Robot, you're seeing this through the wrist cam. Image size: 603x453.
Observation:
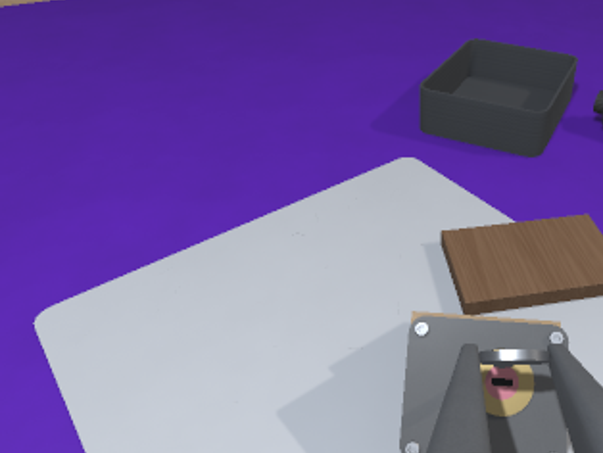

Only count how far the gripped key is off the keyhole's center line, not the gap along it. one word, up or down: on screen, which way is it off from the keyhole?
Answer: up

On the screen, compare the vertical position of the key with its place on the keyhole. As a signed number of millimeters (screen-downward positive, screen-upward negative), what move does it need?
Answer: +7.1 mm

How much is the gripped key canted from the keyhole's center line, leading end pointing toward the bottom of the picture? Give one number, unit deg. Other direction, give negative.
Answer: 8.0

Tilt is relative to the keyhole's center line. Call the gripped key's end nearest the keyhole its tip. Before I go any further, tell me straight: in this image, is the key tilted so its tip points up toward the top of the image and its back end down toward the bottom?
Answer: No

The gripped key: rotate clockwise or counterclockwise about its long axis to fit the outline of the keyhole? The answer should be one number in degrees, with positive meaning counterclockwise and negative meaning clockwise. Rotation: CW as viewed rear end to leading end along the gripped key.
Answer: -4.0

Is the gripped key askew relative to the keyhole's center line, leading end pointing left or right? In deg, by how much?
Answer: Left, 1.2°

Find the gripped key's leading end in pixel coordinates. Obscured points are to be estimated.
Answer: (502, 365)

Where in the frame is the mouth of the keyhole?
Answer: (501, 382)

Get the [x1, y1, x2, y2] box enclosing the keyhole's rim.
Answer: [491, 377, 512, 386]

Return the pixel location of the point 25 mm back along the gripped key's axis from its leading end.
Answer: (508, 360)

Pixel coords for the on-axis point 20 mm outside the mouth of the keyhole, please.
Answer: (506, 387)

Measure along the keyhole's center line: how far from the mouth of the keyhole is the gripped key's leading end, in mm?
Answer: Unclear from nearly end-on: about 0 to 20 mm. A side view would settle it.

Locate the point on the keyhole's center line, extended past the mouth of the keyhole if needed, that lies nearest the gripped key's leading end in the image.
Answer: (502, 382)

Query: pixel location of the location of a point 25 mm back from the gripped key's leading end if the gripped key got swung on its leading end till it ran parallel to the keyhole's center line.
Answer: (507, 370)

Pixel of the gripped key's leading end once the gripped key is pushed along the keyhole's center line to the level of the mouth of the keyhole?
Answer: (501, 364)

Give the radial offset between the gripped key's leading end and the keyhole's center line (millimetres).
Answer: 7.1 mm
